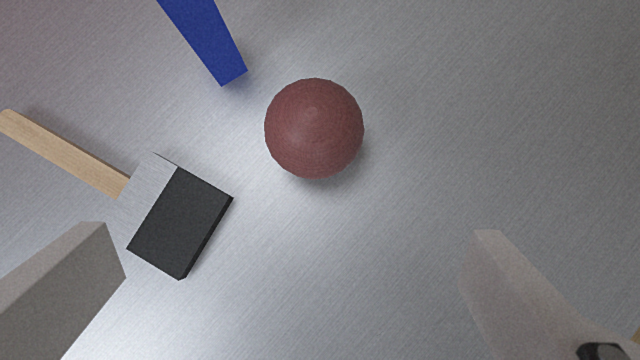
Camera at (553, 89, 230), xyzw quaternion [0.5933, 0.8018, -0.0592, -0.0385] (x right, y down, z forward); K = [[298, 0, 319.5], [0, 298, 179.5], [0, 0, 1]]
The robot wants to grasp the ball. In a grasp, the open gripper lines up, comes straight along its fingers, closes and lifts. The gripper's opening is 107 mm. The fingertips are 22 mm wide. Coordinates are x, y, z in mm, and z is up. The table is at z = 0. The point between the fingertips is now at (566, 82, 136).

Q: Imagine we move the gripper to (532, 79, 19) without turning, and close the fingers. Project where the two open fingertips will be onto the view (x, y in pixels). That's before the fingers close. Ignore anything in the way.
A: (242, 188) and (392, 191)

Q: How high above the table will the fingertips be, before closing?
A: 19 mm

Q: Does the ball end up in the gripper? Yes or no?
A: No

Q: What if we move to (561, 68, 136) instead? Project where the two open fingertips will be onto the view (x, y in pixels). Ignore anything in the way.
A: (78, 224) and (421, 231)

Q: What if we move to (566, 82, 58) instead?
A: (210, 238) and (399, 242)

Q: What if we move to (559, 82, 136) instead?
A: (124, 231) and (469, 238)

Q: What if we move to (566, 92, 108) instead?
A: (186, 252) and (454, 257)

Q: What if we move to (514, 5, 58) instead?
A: (119, 116) and (297, 119)

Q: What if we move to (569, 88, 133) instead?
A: (136, 267) and (475, 275)

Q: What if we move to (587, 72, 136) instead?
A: (57, 309) and (413, 318)
